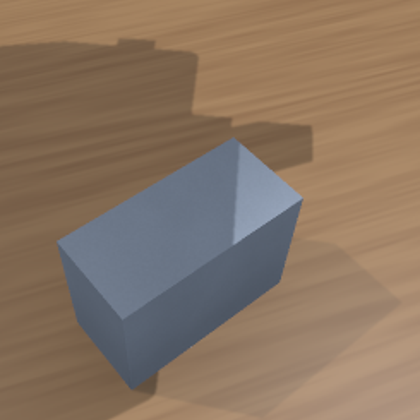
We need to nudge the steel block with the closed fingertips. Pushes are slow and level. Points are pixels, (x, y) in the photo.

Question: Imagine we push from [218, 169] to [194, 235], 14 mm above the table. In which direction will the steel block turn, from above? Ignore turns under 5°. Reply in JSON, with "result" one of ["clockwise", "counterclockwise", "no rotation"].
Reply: {"result": "clockwise"}
